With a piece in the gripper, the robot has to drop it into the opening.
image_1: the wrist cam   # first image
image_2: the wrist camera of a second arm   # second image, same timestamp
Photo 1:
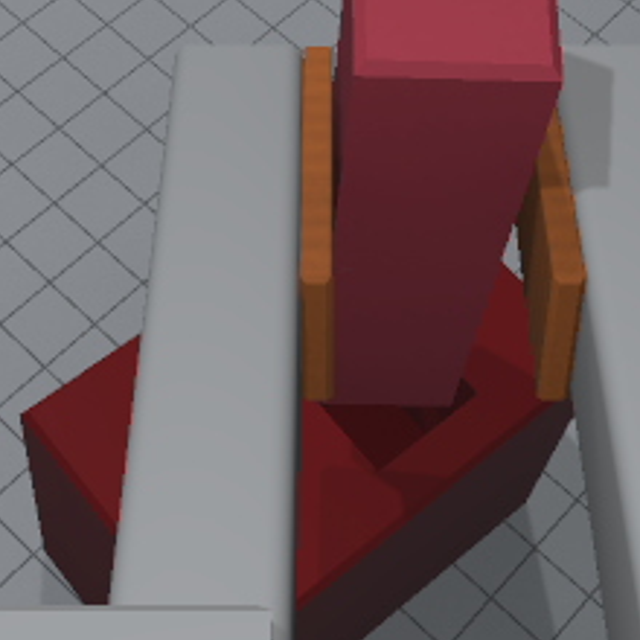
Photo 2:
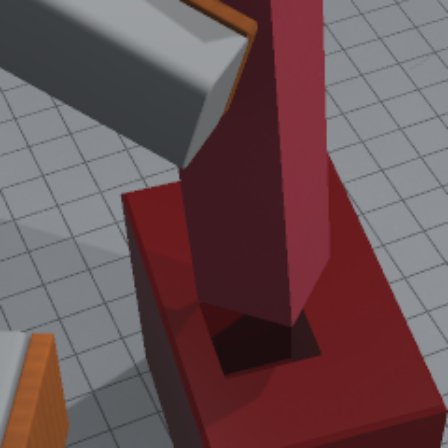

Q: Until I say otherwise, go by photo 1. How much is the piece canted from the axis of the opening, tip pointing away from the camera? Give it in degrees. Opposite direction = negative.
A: 4.4
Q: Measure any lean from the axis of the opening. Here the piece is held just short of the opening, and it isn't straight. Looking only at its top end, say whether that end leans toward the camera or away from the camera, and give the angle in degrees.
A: Toward the camera, 4.4°
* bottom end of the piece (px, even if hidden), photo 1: x=380, y=342
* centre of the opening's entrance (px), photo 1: x=384, y=382
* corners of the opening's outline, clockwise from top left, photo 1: x=290, y=371, x=390, y=299, x=477, y=393, x=378, y=471
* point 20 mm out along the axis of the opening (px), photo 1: x=407, y=303
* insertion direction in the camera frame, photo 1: [-0.09, 0.54, 0.84]
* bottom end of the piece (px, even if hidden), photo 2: x=265, y=282
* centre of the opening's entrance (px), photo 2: x=259, y=328
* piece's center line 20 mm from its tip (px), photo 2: x=256, y=181
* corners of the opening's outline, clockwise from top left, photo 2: x=198, y=303, x=291, y=280, x=322, y=354, x=225, y=379
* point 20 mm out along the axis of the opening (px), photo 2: x=257, y=242
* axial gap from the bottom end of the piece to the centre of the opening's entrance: 9.6 mm
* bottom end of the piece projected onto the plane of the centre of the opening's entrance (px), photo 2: x=265, y=321
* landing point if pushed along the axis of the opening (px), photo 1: x=370, y=379
